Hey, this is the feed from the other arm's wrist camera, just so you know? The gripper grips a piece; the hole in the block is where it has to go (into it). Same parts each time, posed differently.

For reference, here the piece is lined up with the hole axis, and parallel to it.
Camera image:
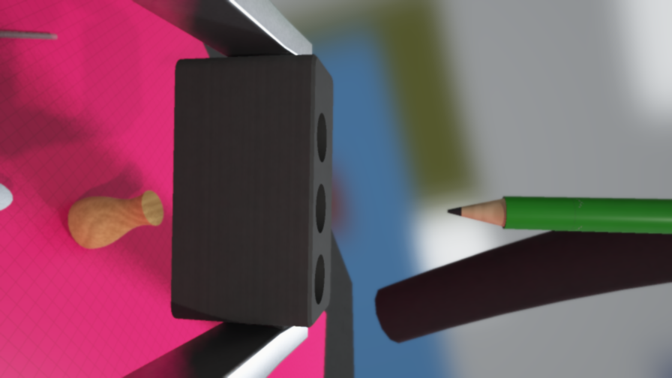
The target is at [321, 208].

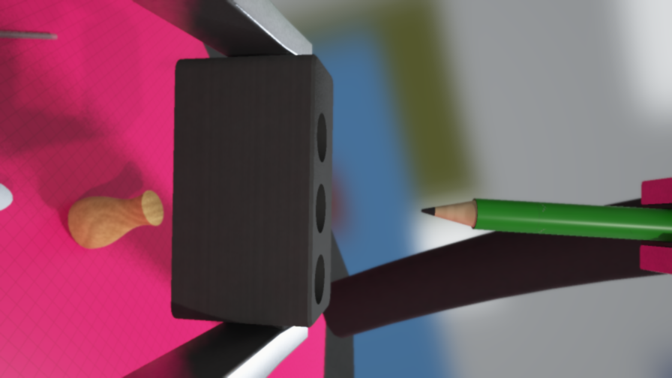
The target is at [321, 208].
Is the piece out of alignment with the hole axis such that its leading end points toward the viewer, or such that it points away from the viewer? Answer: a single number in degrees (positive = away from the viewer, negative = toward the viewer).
-7

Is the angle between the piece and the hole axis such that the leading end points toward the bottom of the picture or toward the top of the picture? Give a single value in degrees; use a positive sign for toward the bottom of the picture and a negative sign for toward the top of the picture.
-2
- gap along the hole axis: 25.8 mm

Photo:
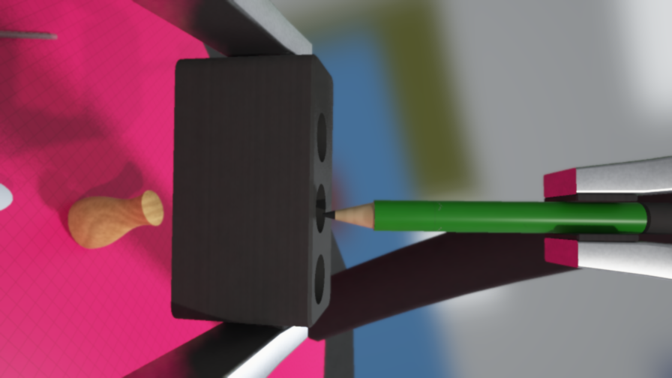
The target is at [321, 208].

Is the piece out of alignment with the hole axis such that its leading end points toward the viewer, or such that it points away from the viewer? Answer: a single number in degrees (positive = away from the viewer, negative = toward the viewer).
-8

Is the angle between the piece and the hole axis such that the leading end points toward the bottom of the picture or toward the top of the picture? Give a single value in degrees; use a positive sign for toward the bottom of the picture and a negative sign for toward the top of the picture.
+1
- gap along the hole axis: 0.5 mm

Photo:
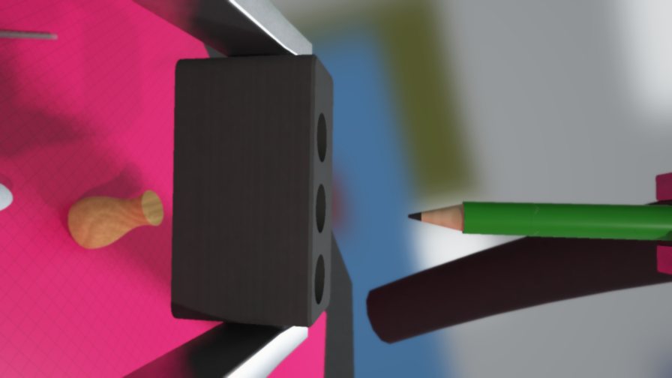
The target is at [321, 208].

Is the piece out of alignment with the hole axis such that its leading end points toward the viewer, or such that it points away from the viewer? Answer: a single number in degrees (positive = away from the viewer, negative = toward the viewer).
0

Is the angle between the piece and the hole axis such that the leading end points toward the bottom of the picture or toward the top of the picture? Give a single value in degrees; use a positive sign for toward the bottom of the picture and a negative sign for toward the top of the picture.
0
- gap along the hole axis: 22.4 mm

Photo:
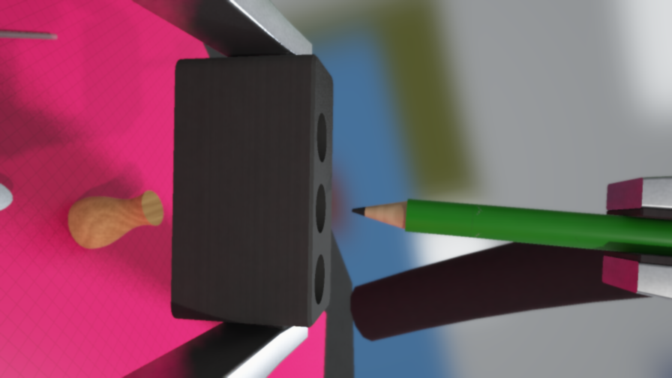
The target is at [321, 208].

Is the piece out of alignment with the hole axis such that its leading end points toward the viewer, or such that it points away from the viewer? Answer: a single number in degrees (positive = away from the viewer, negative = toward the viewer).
0

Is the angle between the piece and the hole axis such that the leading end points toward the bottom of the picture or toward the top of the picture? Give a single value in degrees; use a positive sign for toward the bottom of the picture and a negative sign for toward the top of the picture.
-4
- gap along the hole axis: 8.8 mm

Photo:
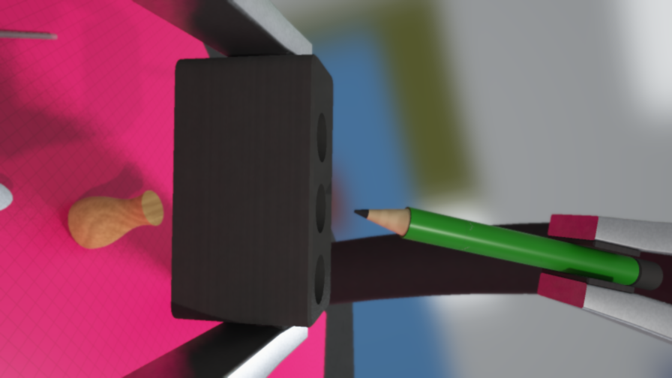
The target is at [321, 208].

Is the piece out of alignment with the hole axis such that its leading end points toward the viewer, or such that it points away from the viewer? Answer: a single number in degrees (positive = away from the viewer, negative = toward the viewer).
-22

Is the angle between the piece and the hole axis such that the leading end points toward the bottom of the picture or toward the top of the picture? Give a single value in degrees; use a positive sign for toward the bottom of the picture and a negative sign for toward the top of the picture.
-11
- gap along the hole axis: 9.5 mm

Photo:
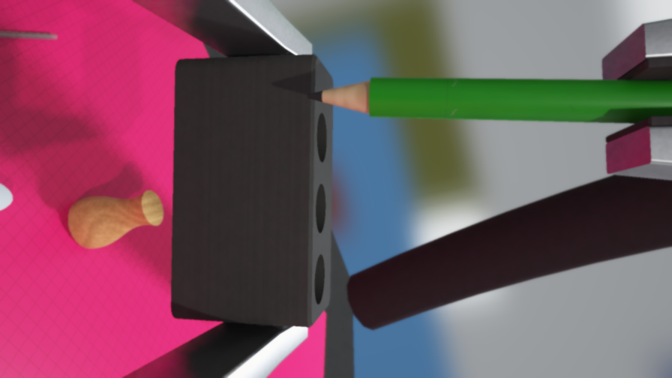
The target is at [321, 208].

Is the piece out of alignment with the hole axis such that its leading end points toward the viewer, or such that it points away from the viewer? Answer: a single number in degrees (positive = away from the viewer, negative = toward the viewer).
0

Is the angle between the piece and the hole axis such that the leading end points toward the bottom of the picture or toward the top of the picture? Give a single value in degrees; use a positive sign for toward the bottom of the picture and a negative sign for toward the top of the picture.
-2
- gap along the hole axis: 1.5 mm

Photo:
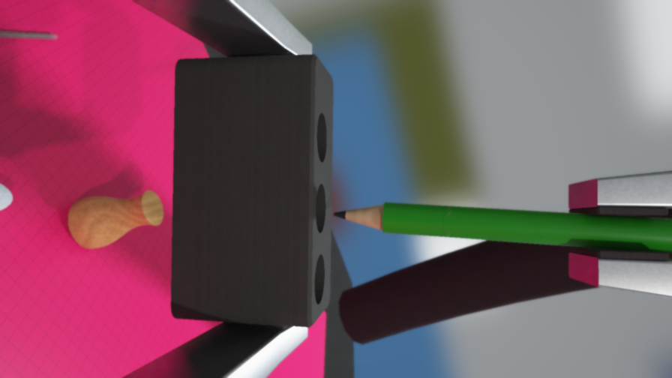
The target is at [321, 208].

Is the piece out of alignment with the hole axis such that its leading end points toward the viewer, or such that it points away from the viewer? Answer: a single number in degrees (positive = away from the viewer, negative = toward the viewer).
+2

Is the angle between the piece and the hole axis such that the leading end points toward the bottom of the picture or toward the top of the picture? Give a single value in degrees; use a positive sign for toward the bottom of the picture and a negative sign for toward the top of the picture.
-2
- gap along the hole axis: 2.9 mm
